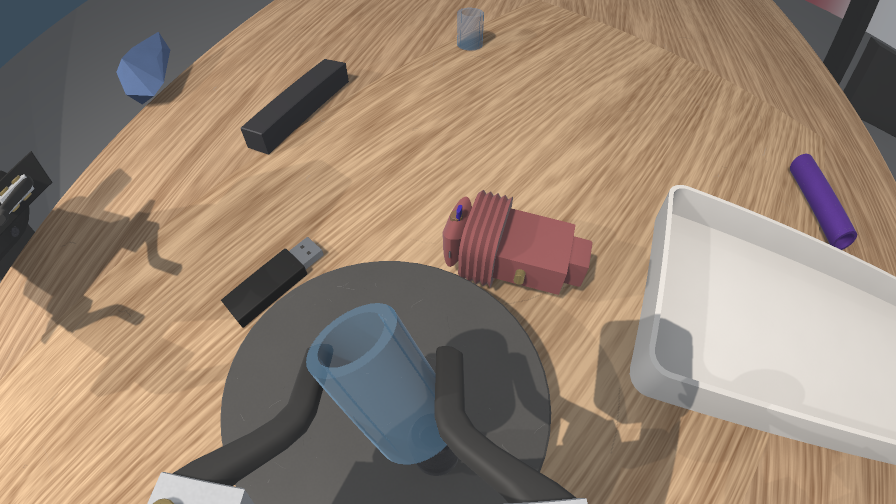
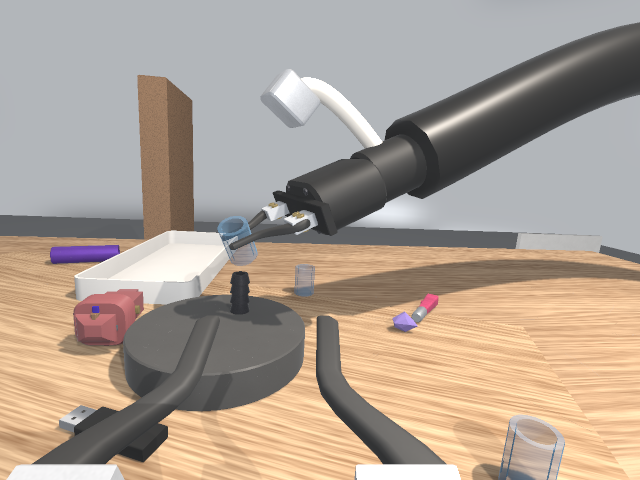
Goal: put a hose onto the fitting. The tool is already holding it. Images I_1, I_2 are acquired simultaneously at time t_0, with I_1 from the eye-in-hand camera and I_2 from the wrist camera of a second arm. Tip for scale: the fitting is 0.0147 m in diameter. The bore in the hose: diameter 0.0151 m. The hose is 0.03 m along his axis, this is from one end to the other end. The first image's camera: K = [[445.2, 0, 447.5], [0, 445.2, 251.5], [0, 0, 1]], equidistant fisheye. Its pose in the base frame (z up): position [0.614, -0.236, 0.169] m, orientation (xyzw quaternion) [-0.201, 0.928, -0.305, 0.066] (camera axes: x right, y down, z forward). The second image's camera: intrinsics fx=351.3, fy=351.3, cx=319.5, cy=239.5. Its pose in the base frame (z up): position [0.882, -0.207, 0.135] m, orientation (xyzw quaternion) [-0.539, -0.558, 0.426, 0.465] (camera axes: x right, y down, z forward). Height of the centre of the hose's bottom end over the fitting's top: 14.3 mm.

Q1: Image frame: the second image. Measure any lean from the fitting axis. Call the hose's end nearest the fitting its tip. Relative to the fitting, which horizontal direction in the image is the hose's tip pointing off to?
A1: Right
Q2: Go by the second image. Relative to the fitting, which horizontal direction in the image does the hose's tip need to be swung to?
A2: Left
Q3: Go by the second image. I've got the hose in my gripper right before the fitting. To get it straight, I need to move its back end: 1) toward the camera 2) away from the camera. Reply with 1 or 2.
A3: 2
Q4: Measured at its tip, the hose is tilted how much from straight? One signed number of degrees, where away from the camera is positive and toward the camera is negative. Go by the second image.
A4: +30°
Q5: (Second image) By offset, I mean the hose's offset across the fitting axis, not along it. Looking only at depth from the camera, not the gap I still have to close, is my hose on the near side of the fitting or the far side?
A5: It's on the near side.
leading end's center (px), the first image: (418, 427)
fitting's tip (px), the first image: (433, 434)
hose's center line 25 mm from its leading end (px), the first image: (362, 355)
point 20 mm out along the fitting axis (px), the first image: (430, 413)
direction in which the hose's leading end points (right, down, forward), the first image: [0.40, 0.79, 0.46]
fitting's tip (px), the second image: (240, 273)
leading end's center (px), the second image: (243, 255)
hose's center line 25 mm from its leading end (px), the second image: (234, 230)
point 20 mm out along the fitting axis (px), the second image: (240, 247)
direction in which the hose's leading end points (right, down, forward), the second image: [0.11, 0.72, 0.68]
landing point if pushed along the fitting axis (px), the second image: (243, 274)
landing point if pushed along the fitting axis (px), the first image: (421, 440)
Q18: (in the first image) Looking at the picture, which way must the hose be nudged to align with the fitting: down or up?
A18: Up
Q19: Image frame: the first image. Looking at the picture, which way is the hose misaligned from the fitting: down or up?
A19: Down
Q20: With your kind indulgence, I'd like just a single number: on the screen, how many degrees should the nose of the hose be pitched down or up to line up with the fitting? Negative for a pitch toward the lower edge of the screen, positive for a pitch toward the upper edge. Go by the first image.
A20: +22°
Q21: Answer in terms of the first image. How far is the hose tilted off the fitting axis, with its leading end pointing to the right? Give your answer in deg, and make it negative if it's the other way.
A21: 24
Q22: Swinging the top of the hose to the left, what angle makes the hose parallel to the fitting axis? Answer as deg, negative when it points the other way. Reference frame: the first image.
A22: -24
